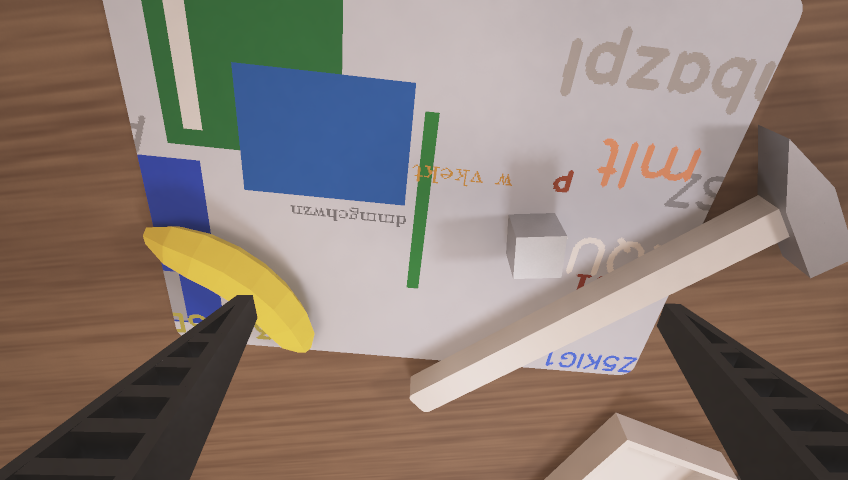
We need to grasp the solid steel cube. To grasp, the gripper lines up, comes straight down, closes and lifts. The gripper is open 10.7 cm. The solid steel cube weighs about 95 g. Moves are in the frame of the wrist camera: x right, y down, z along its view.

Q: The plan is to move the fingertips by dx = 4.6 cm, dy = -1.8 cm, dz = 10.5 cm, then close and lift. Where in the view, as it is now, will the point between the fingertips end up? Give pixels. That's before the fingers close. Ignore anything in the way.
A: (535, 241)

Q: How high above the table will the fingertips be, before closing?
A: 0.8 cm

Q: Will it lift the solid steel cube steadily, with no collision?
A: Yes

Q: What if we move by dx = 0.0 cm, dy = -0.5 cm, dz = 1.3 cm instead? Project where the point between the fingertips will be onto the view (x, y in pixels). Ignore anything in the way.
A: (454, 287)

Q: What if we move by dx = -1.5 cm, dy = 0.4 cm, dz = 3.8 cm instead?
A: (408, 303)
